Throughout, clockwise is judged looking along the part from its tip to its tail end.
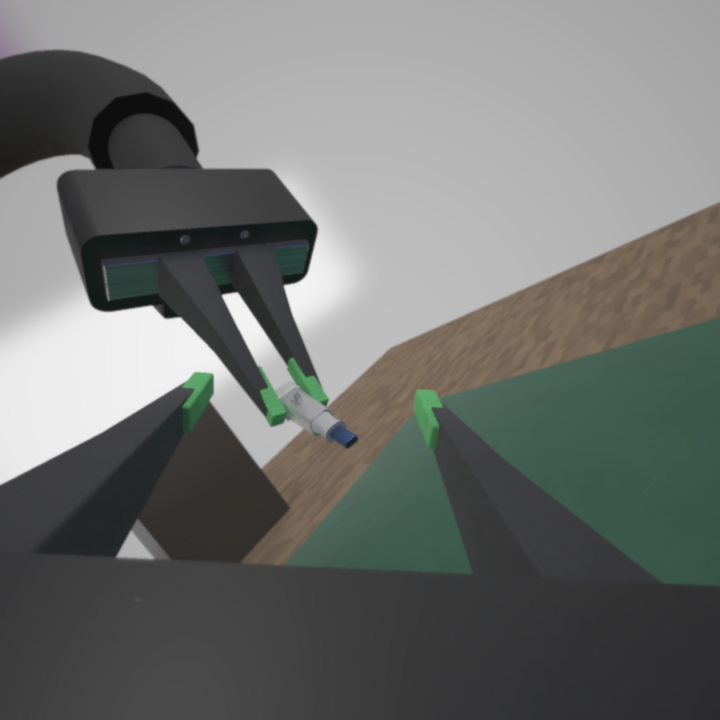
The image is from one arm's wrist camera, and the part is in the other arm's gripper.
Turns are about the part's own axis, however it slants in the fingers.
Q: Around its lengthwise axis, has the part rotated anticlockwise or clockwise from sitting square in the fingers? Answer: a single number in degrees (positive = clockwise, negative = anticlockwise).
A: -22
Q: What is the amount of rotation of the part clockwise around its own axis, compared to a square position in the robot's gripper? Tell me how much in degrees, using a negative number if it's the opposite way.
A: -22
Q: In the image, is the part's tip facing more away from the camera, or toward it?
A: Toward
